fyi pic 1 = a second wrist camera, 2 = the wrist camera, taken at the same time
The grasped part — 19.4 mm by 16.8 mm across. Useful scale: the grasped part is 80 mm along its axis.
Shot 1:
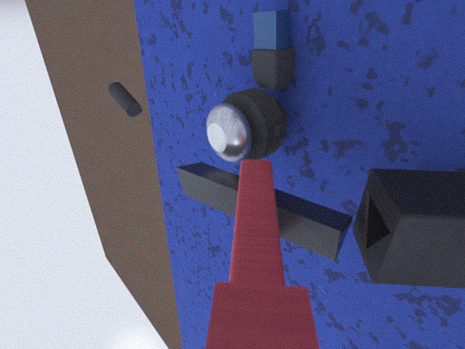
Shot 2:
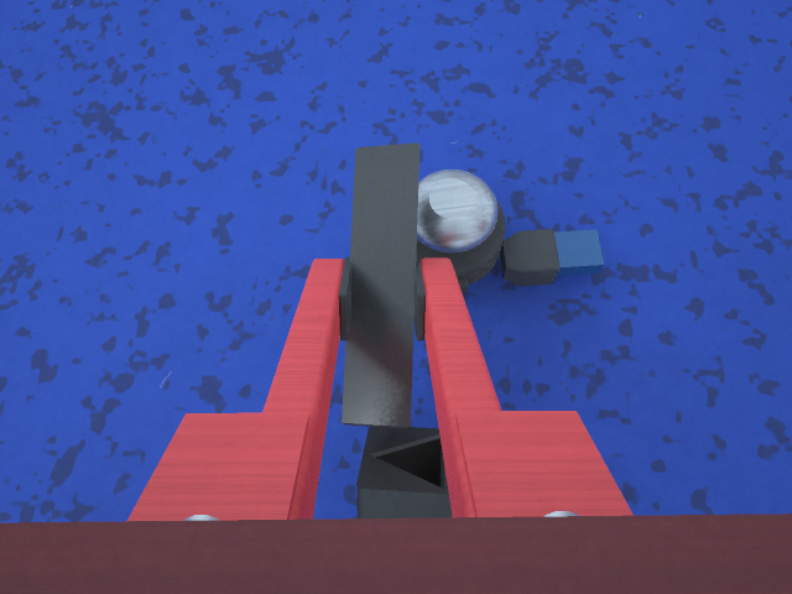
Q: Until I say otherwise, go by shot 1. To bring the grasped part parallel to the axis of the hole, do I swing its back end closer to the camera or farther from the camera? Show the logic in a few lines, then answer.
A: If it were straight, the grasped part would be seen about 73° from end-on
It's seen about 96° from end-on
Its back end leans 96 - 73 = 23° farther from the camera, so its leading end points closer to the camera
Answer: Closer
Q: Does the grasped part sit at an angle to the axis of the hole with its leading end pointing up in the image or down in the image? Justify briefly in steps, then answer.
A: Leading end at (343, 236)
50 mm back along its center line: (235, 193)
If it were straight, that would be at (213, 230)
The difference has a component of 39.3 px up in the image
At about 2.36 px/mm, that's 39.3 / 2.36 = 16.7 mm
Its back end leans asin(16.7 / 50) = 20° that way, so its leading end points down in the image
Answer: Down
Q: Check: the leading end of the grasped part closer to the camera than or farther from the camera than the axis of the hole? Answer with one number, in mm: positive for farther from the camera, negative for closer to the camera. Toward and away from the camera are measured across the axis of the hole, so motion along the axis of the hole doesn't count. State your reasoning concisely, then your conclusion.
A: Shot 1: leading end at (343, 236), hole at (372, 224)
Shot 2: leading end at (381, 425), hole at (419, 457)
Let g be the gap along the axis, d the offset away from shot 1's camera, and s the offset downward in shot 1
s ≈ 5.0 mm
In shot 1 it looks 9.9 mm out along the axis: 0.93 g + 0.37 d - 0.01 s = 9.9
In shot 2 it looks -10.6 mm across the axis (right is positive): -0.65 d - 0.76 s = -10.6
Solving: g = 6.5 mm, d = 10.5 mm
Answer: 10.5
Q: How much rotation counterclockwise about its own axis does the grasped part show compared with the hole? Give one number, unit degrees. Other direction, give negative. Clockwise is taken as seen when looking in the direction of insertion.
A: 18
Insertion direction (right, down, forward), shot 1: [1.00, 0.04, -0.05]
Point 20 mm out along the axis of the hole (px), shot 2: (420, 394)
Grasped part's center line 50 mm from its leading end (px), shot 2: (388, 249)
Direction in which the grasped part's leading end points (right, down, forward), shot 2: [-0.04, 0.99, -0.15]
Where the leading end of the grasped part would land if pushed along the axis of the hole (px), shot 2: (381, 444)
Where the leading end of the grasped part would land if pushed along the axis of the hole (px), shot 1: (361, 237)
